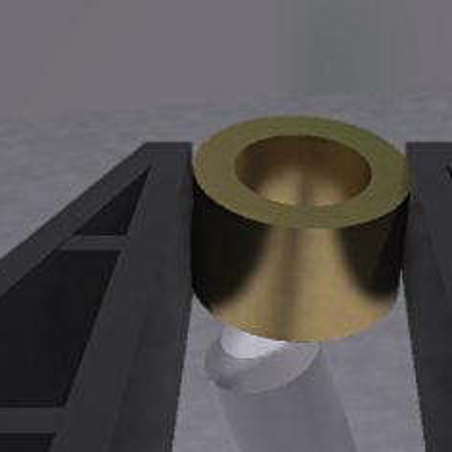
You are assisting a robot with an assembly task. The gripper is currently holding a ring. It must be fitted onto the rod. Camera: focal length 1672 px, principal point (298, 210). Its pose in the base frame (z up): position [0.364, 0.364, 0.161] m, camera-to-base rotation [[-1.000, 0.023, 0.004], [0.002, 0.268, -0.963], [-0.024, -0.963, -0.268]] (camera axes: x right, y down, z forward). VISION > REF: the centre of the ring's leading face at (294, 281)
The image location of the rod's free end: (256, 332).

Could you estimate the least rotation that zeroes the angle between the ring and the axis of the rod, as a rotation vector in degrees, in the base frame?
[-5, 17, -6]

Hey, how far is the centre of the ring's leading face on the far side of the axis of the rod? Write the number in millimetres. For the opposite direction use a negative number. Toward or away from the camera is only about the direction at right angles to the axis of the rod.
-1.1

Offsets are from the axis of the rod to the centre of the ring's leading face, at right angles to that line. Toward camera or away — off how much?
1.1 mm toward the camera.

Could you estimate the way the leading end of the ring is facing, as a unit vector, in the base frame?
[0.09, -0.29, -0.95]

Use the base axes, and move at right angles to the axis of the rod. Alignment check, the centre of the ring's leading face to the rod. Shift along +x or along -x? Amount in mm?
+x, 4.4 mm

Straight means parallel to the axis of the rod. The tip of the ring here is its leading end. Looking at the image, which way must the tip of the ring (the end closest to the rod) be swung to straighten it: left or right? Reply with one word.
right

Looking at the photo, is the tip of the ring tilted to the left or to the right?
To the left.

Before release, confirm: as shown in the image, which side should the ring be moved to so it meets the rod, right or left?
Left
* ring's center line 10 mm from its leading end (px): (302, 175)
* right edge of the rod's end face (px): (290, 320)
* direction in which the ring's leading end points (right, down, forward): [-0.07, 0.84, 0.53]
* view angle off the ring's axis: 55°
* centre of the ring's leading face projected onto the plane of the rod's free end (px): (308, 324)
